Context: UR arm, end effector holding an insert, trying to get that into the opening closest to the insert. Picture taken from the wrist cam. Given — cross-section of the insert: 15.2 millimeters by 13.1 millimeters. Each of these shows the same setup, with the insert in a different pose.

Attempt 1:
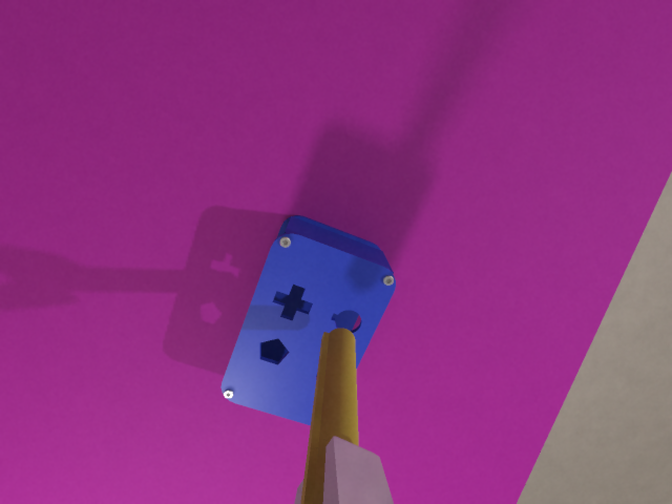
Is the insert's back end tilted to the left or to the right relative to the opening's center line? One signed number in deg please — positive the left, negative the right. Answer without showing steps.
+4
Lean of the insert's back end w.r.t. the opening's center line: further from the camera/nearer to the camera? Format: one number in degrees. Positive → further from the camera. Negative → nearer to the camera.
+1
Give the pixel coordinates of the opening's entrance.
(348,322)
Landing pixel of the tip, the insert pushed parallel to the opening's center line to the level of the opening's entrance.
(339,319)

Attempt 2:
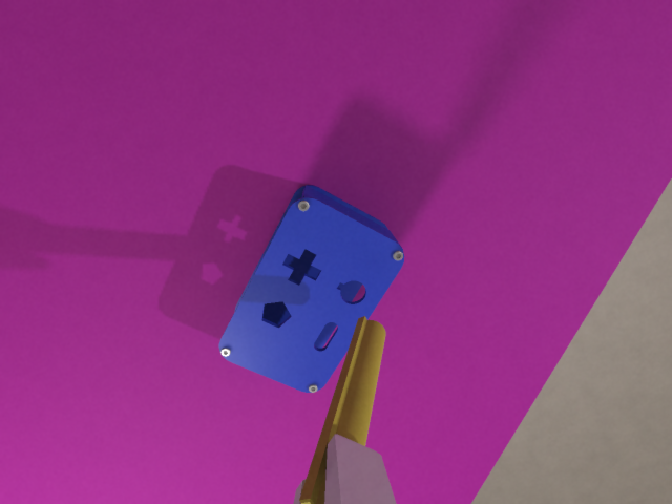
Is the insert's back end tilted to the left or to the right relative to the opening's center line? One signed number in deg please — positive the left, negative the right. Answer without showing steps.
+17
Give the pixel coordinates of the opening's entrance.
(353,292)
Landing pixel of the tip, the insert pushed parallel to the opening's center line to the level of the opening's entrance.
(363,301)

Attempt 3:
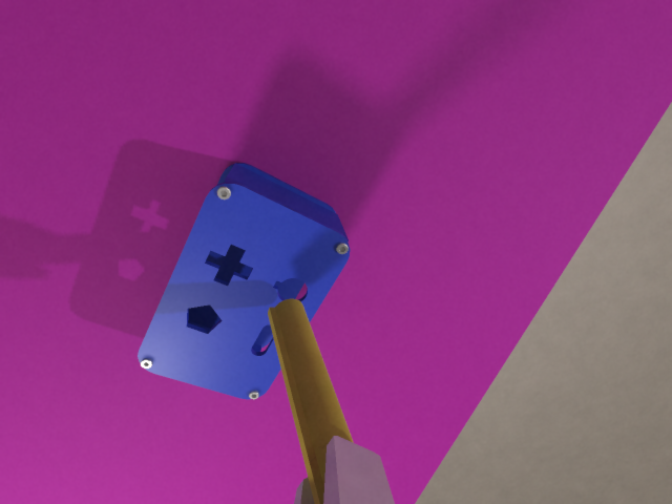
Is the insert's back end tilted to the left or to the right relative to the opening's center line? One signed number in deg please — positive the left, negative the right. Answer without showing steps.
-11
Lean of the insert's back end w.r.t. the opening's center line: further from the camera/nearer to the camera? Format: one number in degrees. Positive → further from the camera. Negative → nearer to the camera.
+11
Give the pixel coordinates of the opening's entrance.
(292,291)
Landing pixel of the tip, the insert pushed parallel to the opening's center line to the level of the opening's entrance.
(287,295)

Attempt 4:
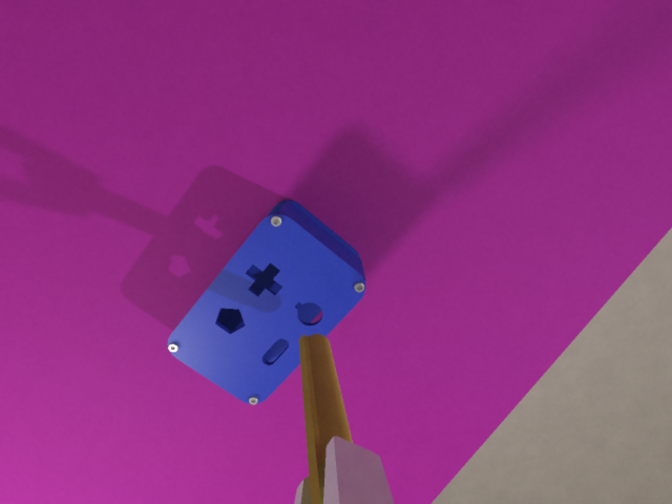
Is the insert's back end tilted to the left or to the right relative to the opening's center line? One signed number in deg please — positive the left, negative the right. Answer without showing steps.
-8
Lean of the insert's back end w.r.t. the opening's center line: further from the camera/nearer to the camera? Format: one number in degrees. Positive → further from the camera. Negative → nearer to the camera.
-2
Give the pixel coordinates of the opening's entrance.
(309,314)
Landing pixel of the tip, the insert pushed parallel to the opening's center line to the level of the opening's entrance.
(318,318)
